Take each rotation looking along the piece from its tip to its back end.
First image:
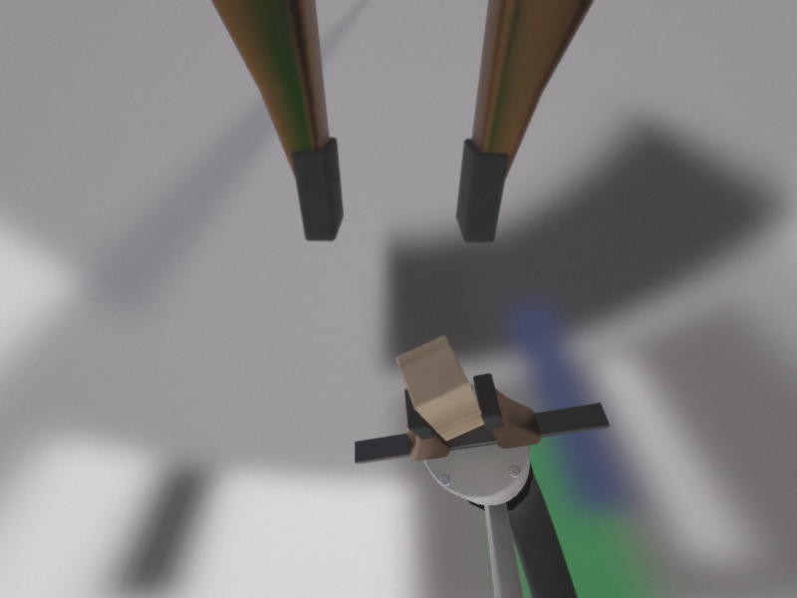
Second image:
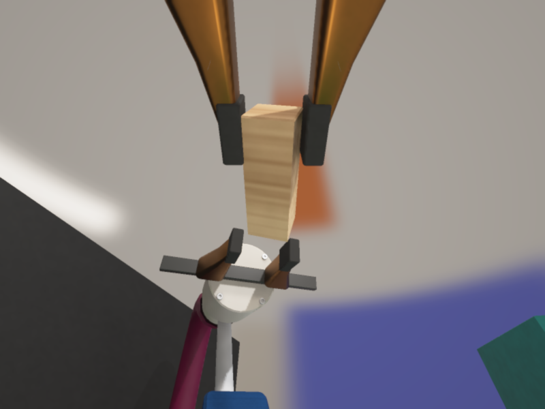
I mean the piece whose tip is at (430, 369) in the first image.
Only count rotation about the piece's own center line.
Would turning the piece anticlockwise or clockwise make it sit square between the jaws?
Clockwise
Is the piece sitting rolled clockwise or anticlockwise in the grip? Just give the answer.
Anticlockwise
